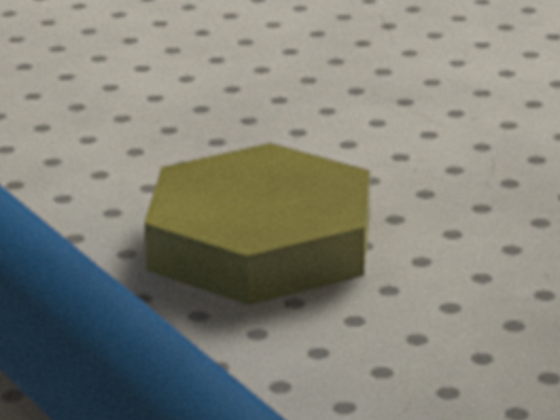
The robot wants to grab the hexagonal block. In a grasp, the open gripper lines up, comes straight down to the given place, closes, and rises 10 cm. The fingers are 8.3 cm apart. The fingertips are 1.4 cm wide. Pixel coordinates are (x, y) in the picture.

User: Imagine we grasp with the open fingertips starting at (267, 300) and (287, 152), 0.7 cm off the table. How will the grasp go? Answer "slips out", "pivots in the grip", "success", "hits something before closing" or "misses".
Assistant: success
